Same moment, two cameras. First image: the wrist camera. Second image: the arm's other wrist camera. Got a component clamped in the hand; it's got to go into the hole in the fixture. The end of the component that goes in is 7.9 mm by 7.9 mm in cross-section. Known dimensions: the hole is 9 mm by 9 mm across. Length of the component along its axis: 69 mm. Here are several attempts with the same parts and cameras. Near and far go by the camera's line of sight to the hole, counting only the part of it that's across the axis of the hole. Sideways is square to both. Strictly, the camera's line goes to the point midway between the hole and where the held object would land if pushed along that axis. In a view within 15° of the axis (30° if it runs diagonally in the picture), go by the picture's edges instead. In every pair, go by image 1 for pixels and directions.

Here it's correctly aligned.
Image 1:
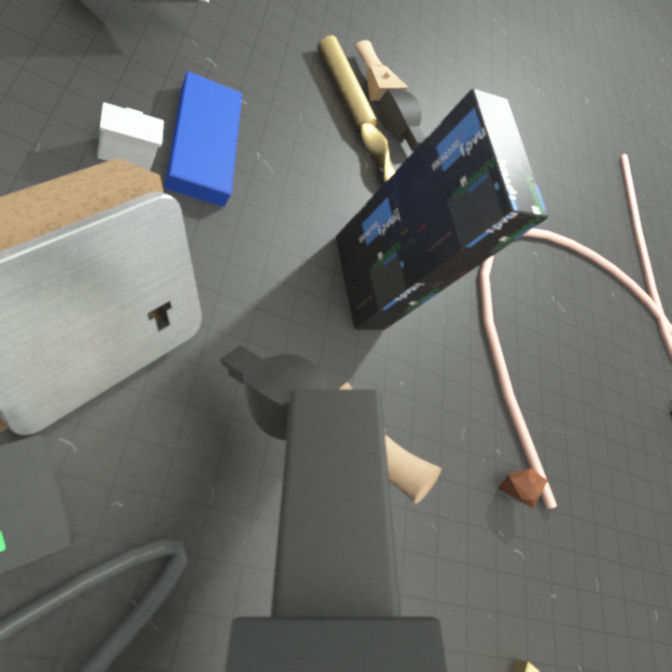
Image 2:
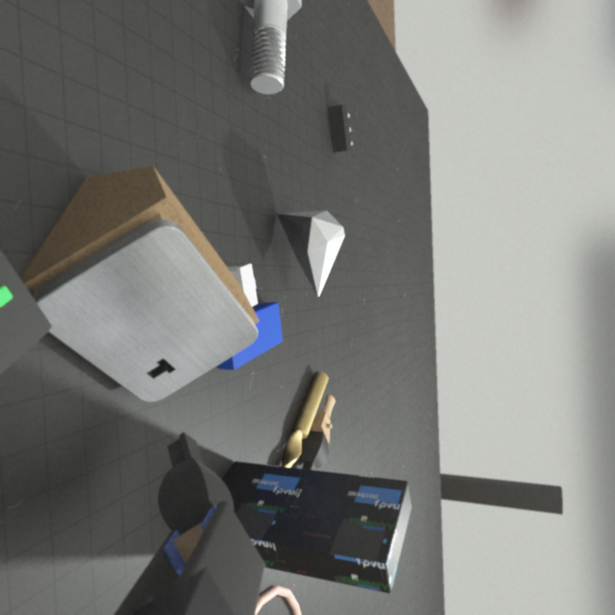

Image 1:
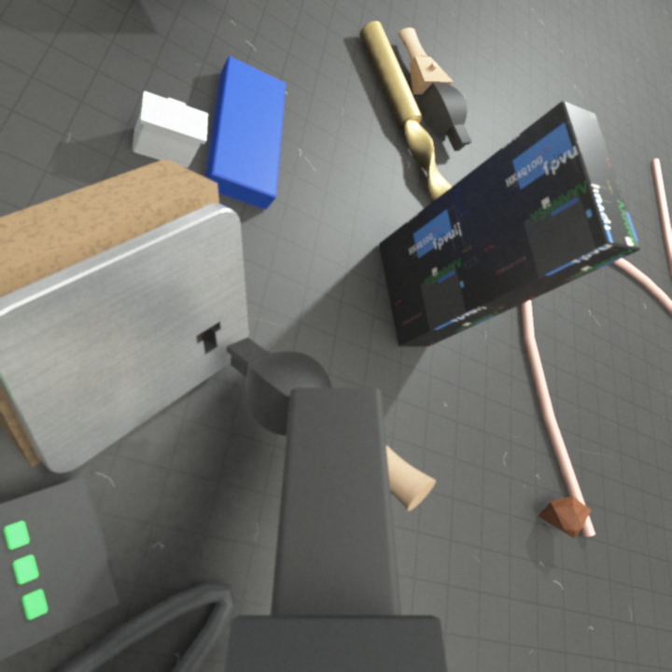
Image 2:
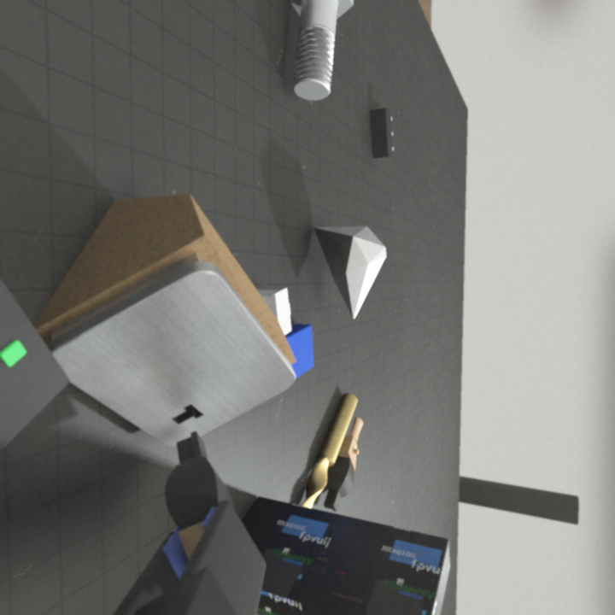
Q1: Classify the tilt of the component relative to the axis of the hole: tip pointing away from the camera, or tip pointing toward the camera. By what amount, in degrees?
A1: 2° away
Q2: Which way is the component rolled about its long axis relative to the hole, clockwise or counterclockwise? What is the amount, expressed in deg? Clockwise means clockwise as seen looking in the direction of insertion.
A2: 11° clockwise
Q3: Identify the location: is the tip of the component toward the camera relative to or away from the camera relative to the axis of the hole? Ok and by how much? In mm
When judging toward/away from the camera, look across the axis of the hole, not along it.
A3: 4 mm away
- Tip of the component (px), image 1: x=235, y=351
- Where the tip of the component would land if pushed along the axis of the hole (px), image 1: x=218, y=340
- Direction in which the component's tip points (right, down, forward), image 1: [-0.73, -0.48, 0.48]
